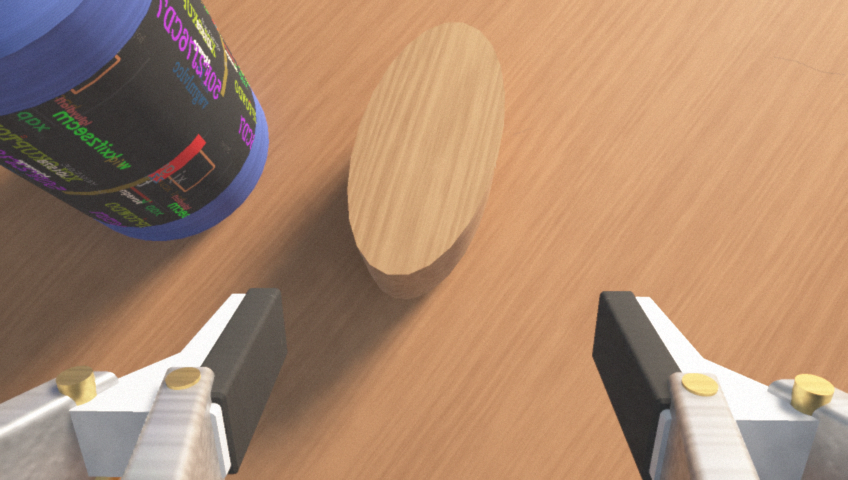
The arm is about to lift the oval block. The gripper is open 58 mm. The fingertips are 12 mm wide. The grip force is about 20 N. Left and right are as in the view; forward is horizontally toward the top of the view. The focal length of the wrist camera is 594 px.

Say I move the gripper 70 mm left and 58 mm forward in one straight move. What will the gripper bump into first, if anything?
The bottle

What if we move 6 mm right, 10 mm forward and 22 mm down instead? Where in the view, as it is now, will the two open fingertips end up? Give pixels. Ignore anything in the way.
[337, 293] and [593, 296]
